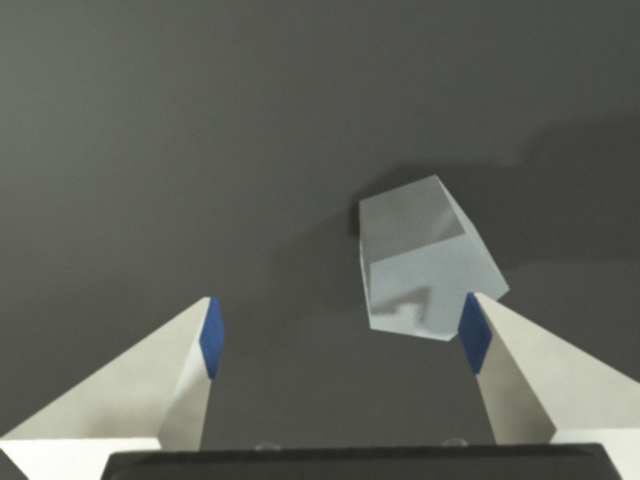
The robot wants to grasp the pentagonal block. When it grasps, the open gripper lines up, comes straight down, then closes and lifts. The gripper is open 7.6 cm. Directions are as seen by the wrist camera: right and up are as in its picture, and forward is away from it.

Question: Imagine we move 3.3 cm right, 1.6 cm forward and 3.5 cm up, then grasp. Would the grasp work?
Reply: Yes

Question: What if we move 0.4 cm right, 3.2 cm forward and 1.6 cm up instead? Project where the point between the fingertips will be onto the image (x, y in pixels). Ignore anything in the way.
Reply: [348, 257]

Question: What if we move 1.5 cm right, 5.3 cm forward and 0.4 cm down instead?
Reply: [368, 301]

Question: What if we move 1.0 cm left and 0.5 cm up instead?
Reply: [310, 296]
